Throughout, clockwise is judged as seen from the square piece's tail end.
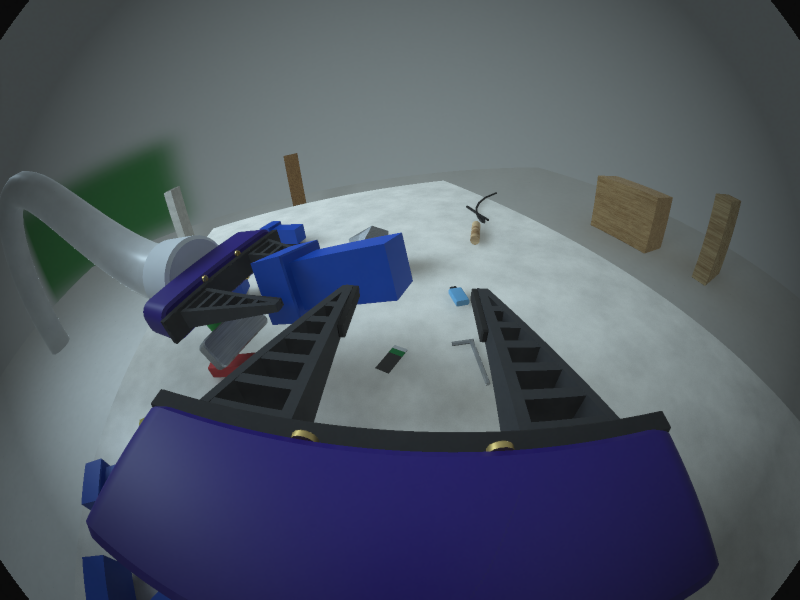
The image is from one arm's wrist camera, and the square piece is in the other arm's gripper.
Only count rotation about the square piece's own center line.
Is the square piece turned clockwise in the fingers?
No
